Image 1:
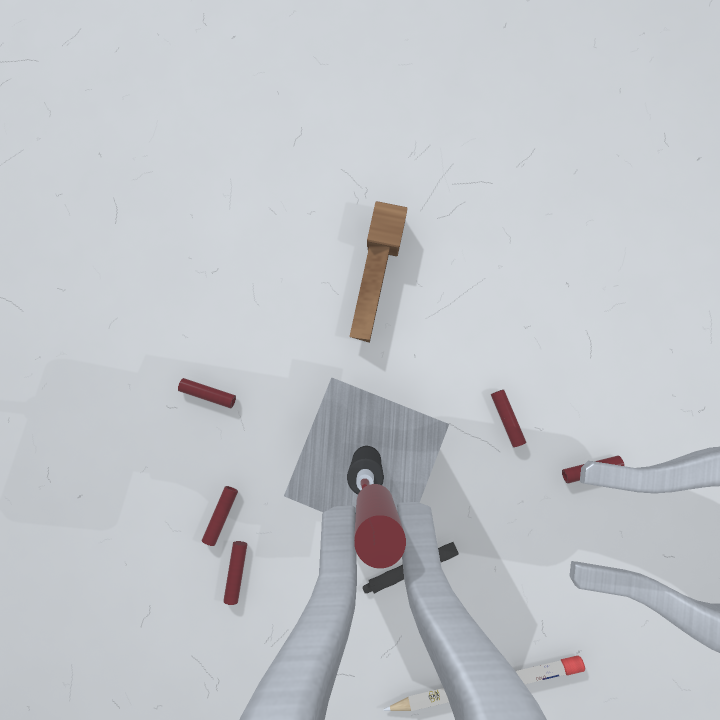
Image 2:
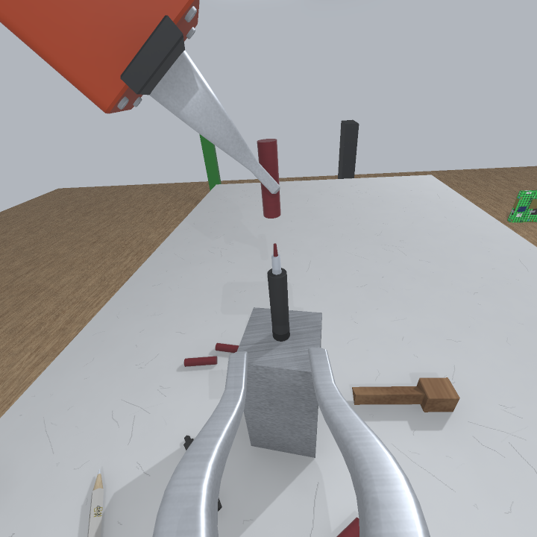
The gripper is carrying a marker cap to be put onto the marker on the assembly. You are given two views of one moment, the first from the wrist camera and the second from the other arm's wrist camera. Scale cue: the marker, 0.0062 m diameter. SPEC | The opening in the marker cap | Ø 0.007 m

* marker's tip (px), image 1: x=364, y=487
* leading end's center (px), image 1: x=374, y=502
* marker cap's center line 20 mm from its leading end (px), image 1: x=377, y=518
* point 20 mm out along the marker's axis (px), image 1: x=363, y=498
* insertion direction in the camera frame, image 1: [0.02, 0.09, 1.00]
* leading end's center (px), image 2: x=272, y=215
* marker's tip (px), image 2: x=274, y=243
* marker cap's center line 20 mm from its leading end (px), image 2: x=269, y=180
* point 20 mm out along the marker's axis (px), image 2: x=272, y=213
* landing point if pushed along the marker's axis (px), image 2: x=274, y=246
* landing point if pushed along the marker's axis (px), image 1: x=374, y=490

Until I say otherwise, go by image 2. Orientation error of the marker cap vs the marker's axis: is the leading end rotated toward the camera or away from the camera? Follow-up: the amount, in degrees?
away, 1 degree

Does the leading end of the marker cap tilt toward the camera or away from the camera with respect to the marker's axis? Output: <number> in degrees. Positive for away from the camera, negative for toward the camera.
1

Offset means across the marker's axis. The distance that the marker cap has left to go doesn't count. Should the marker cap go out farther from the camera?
Yes
